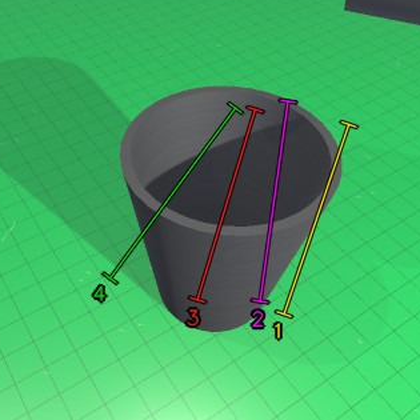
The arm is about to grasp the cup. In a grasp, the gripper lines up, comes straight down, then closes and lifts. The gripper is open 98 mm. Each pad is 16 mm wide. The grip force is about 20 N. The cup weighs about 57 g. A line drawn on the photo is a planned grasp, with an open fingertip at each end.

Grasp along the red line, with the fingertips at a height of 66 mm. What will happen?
It's held firmly, and lifts cleanly.
